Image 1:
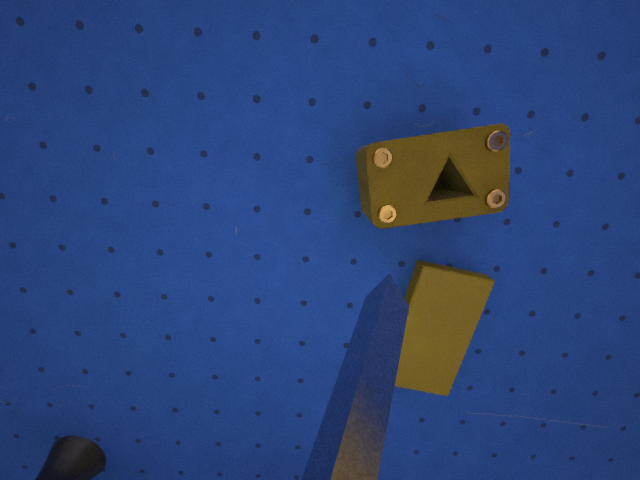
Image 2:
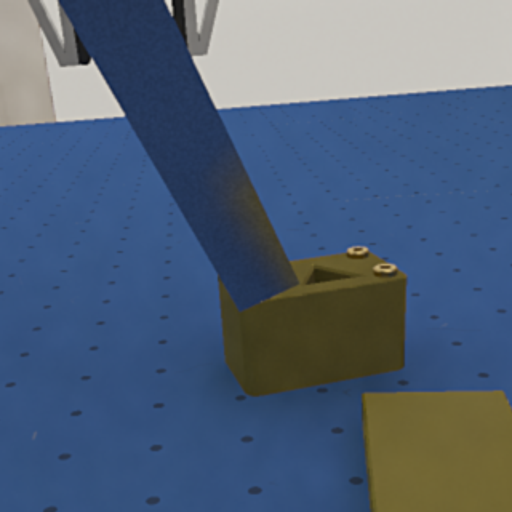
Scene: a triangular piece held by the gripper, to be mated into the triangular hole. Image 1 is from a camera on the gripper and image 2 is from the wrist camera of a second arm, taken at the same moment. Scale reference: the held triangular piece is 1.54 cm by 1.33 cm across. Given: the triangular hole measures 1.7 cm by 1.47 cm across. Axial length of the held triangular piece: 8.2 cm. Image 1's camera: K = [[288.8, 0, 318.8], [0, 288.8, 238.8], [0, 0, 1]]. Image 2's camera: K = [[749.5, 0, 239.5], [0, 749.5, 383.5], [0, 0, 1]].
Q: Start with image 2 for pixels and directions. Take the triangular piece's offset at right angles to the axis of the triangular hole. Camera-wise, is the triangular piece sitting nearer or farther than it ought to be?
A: nearer
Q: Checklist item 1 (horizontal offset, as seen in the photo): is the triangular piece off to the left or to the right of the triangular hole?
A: Left
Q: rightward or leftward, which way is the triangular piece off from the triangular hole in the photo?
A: leftward
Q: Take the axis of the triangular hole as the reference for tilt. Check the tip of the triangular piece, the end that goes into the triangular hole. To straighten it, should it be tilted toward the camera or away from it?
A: Toward the camera
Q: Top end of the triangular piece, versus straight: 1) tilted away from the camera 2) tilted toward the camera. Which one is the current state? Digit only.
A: 2
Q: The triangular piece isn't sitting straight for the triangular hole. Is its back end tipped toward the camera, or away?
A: Toward
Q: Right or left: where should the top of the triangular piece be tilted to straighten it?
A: right
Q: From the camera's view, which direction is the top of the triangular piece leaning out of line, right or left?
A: Left
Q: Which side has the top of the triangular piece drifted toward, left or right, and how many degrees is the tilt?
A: Left, 17.4°
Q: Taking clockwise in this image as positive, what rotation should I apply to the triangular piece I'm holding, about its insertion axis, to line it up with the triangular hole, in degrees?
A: -8.2°
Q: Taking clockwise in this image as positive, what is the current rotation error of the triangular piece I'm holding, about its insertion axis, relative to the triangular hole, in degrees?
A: +8.2°
